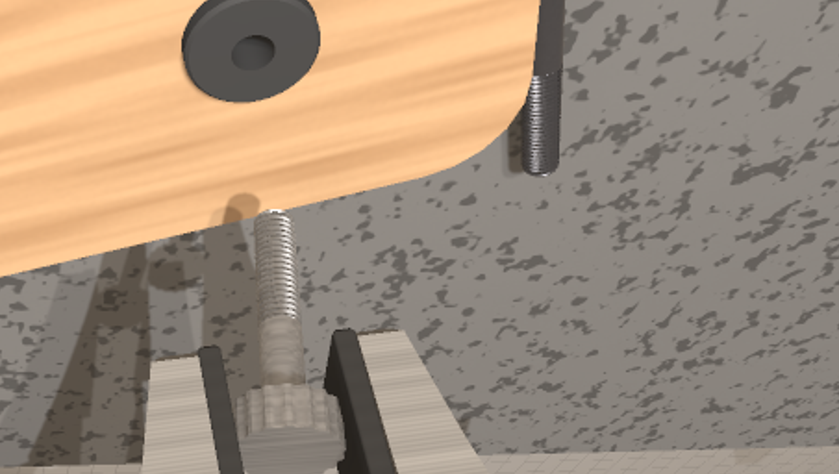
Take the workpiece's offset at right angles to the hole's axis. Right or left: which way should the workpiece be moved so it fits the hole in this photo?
right
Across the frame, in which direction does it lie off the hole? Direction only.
left
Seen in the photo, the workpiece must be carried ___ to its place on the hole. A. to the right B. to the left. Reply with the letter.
A
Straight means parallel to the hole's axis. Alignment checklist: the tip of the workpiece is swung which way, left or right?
right
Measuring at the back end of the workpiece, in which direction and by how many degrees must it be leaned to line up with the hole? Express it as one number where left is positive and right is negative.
-8°
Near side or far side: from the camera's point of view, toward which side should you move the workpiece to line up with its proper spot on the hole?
Near side
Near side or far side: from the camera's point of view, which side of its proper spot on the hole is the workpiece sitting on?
Far side
